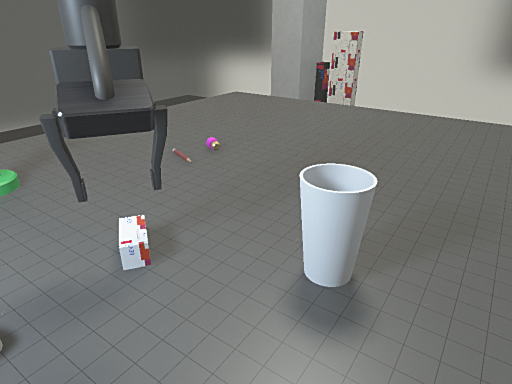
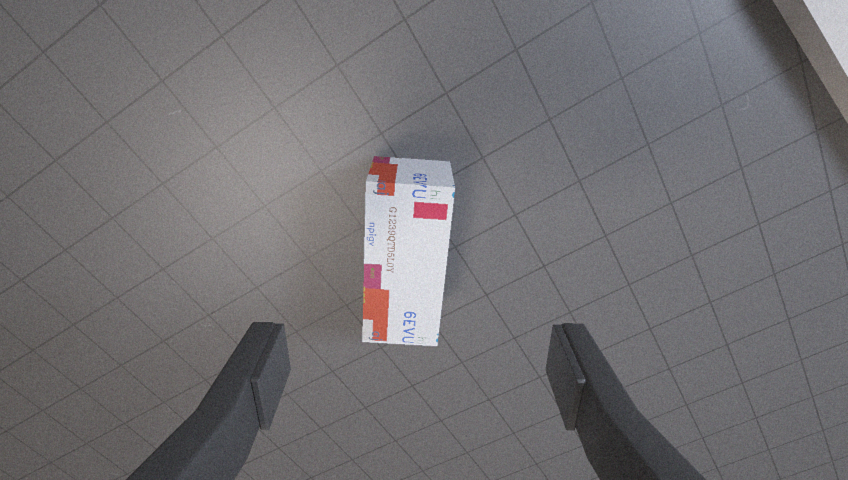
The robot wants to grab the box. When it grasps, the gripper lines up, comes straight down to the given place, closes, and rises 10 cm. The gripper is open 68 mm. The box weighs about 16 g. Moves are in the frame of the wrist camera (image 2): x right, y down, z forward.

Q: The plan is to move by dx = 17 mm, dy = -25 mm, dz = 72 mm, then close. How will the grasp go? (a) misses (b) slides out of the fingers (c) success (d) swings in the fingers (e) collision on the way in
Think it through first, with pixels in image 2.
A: Open fingertips: (379, 246) and (542, 247)
Their height above the table: 8 mm
Way in: a finger hits the box at (374, 290).
Answer: e

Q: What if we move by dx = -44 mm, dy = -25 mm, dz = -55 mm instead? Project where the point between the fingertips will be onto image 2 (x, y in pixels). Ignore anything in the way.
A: (106, 258)

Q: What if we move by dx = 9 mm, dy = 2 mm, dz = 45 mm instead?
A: (444, 323)

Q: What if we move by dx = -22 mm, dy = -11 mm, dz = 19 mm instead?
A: (348, 296)
